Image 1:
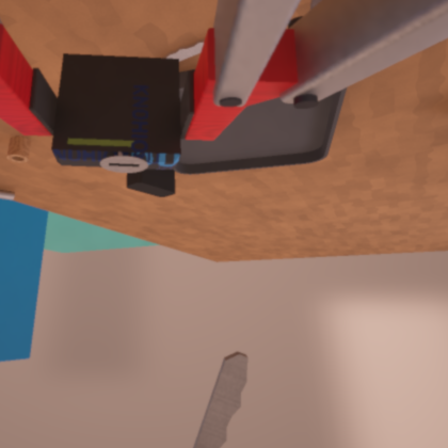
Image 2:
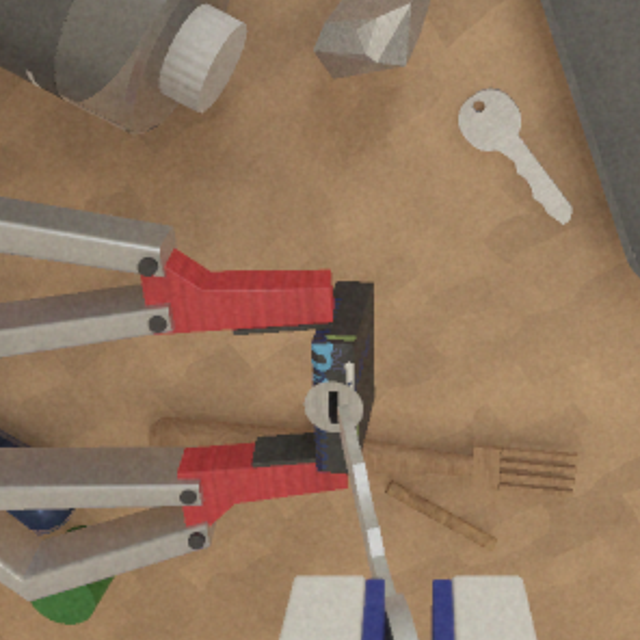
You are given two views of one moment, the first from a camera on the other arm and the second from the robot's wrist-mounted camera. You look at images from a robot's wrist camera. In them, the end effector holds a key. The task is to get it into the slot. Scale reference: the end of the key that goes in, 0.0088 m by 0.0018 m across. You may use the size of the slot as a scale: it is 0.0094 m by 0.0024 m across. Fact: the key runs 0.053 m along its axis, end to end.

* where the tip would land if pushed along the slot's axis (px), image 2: x=382, y=277
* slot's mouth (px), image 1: x=124, y=164

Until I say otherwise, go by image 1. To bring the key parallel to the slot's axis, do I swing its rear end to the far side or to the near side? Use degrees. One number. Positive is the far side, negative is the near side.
-18
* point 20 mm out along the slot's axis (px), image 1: x=121, y=230

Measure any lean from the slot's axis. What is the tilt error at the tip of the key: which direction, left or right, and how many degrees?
Right, 21°

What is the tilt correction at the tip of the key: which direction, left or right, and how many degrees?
Left, 21°
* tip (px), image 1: x=242, y=354
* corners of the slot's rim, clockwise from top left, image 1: x=108, y=162, x=139, y=164, x=139, y=166, x=108, y=165
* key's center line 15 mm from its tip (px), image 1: x=225, y=404
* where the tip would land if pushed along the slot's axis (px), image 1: x=230, y=181
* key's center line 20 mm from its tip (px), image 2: x=367, y=516
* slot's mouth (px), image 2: x=333, y=407
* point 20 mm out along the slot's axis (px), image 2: x=316, y=459
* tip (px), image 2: x=343, y=409

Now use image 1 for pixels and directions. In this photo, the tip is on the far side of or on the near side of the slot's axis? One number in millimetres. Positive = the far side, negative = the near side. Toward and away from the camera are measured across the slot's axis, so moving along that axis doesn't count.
18

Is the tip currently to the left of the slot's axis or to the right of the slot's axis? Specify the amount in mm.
right, 34 mm

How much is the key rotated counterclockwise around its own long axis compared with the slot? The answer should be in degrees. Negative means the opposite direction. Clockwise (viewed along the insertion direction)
0

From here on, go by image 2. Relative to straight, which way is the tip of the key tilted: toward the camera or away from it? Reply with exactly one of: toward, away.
toward
